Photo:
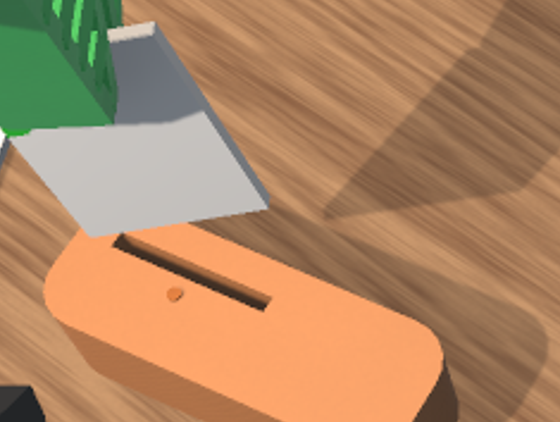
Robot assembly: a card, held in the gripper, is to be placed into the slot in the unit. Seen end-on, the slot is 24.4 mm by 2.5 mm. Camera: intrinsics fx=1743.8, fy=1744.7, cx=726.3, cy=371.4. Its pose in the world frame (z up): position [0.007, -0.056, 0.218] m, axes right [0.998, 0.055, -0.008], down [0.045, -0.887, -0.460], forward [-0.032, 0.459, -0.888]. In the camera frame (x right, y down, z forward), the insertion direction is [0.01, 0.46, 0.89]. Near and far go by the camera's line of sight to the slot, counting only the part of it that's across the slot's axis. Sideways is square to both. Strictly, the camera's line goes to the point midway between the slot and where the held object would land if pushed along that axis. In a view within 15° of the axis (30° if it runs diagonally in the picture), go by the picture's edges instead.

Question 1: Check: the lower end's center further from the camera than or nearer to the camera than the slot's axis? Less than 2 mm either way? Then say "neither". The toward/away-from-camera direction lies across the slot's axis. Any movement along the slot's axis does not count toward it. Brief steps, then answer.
Lower end at [180, 217], slot at [191, 271]
Gap along the axis ≈ 16.1 mm
Pushed straight in, it lands at [214, 282]
Its miss has a component of 19.8 px nearer to the camera
Scale that way ≈ 6.19 px/mm
Offset = 19.8 / 6.19 = 3.2 mm
Final answer: Nearer
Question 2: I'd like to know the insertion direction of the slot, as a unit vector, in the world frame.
[0.00, 0.00, -1.00]
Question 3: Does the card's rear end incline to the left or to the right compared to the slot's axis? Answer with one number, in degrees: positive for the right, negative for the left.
-6
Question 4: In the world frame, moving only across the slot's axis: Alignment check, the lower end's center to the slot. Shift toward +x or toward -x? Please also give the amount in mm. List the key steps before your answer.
Move to the right ≈ -2.0 mm, along [0.83, 0.56, 0.00]
Move further from the camera ≈ 3.2 mm, along [-0.56, 0.83, 0.00]
x: -2.0 × 0.83 + 3.2 × -0.56 = -3.5 mm
Final answer: -x, 3.5 mm
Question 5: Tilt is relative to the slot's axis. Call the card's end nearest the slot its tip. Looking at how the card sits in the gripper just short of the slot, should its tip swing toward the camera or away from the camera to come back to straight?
Its tip should swing 10° away from the camera.
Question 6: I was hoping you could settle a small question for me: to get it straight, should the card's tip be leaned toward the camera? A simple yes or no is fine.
No
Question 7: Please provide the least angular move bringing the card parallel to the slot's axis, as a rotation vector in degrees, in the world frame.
[5, 11, 0]
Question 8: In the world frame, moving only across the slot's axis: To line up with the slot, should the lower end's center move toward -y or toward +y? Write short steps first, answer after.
Move to the right ≈ -2.0 mm, along [0.83, 0.56, 0.00]
Move further from the camera ≈ 3.2 mm, along [-0.56, 0.83, 0.00]
y: -2.0 × 0.56 + 3.2 × 0.83 = 1.5 mm
Final answer: +y
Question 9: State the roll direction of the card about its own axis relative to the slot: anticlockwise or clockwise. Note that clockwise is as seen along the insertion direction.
Anticlockwise
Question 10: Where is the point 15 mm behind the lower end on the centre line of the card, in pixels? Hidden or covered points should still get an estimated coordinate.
[124, 142]
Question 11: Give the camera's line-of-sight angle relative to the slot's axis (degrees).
35°
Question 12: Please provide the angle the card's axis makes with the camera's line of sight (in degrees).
47°
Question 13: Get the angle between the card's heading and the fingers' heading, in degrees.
12°
